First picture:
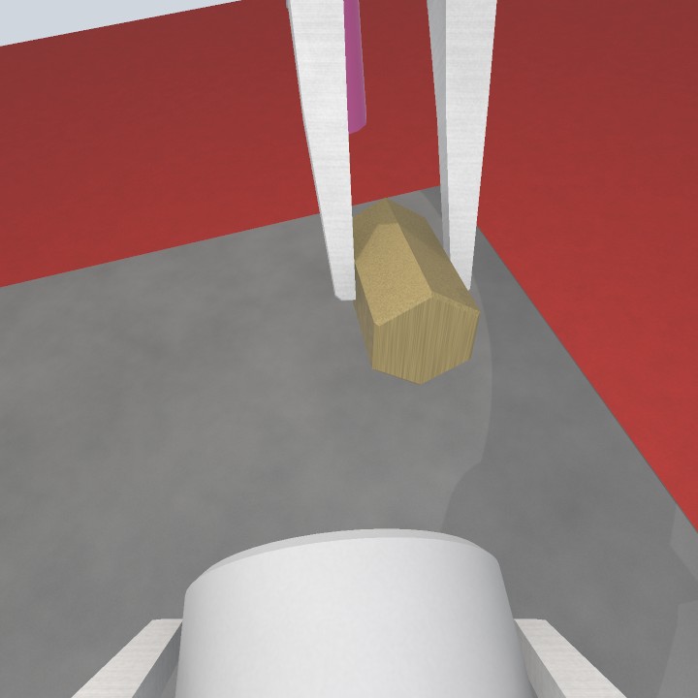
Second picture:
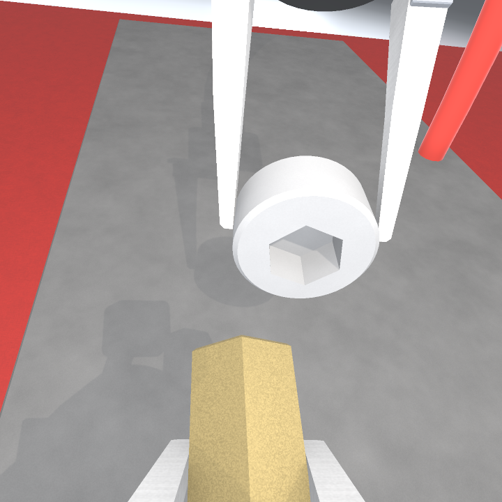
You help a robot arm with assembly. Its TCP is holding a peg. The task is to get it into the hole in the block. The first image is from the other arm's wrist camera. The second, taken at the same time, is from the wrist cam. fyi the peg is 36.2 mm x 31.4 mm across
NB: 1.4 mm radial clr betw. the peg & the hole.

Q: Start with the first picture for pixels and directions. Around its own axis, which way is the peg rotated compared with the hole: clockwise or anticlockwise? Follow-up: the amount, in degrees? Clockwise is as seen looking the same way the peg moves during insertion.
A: 5° clockwise
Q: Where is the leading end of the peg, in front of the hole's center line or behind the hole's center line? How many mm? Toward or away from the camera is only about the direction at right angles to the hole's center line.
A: 6.6 mm in front
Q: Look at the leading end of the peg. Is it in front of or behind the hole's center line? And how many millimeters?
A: 6.6 mm in front
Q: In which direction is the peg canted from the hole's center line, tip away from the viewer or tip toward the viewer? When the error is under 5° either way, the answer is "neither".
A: Toward
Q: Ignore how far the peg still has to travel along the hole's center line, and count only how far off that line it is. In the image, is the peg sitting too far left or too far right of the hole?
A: Right
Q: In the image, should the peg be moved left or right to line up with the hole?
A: Left
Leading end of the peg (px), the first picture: [425, 343]
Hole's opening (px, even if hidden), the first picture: [343, 582]
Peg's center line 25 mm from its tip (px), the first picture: [405, 295]
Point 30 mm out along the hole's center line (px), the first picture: [334, 465]
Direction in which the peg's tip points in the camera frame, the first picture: [0.16, 0.64, -0.75]
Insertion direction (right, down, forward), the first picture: [0.09, 0.78, -0.62]
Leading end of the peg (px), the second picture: [241, 355]
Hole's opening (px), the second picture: [305, 257]
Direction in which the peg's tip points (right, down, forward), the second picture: [-0.06, -0.80, 0.60]
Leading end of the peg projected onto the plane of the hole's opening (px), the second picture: [244, 239]
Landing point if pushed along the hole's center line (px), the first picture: [475, 557]
